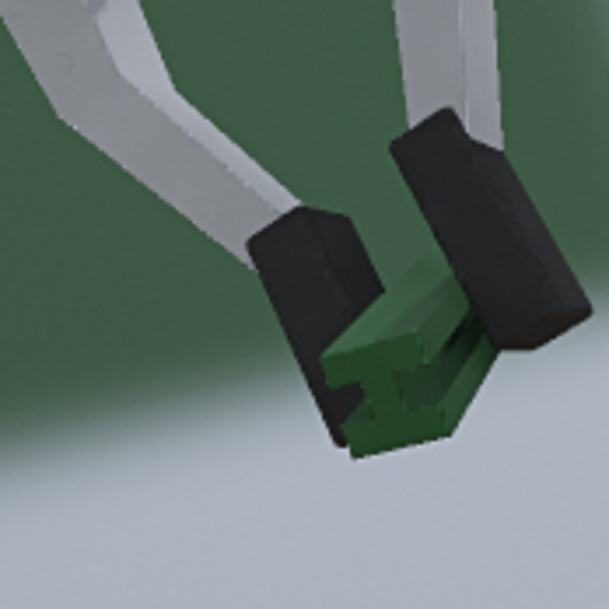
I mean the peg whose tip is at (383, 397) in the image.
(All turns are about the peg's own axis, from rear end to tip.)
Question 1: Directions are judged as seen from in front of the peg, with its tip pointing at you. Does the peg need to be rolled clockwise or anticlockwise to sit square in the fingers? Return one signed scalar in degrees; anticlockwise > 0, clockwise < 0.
15.8

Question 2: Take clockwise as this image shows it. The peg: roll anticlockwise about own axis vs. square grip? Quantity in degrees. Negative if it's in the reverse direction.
-15.8

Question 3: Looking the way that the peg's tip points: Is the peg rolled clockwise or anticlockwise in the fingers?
Anticlockwise
